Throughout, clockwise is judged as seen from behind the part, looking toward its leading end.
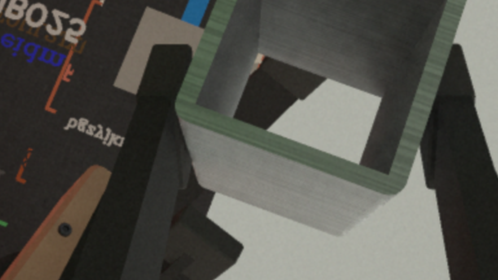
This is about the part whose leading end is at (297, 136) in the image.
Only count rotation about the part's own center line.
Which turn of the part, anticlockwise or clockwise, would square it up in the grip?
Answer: Anticlockwise
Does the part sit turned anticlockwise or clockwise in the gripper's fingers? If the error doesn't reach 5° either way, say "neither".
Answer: Clockwise
